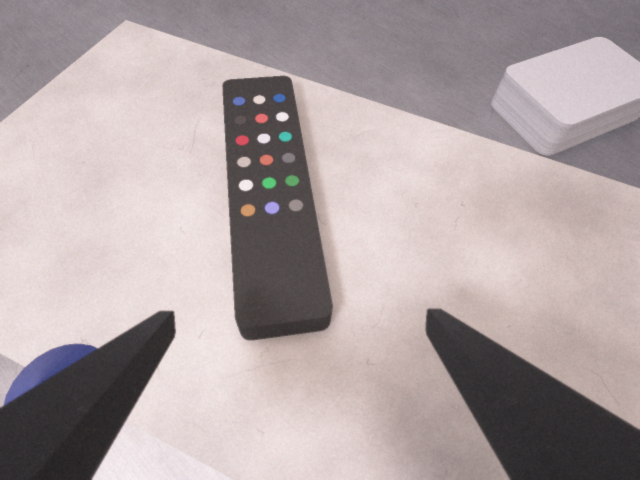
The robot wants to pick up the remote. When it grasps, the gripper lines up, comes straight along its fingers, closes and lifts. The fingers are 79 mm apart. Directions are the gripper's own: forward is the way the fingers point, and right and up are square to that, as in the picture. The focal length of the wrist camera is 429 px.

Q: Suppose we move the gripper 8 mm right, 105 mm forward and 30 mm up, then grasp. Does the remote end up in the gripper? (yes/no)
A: no

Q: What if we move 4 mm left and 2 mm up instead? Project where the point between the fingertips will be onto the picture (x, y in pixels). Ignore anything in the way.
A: [288, 314]

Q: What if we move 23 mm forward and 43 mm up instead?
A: [301, 176]

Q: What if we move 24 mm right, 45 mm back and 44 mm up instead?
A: [425, 204]
